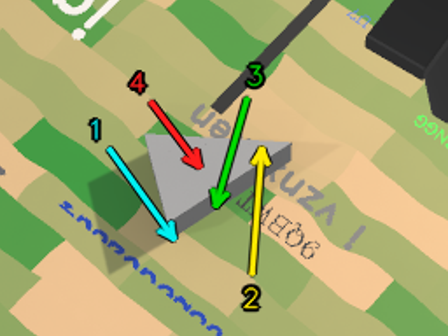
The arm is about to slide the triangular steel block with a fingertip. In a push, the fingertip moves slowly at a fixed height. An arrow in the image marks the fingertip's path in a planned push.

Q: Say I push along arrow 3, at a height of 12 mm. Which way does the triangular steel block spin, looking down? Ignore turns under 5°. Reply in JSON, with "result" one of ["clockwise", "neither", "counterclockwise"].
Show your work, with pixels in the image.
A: The push goes from [246, 99] to [216, 205].
In the image, it goes mostly down.
The center of mass is at [202, 174].
The push's line passes right of the center of mass.
Pushing down, right of the center of mass, turns it clockwise.
Answer: {"result": "clockwise"}
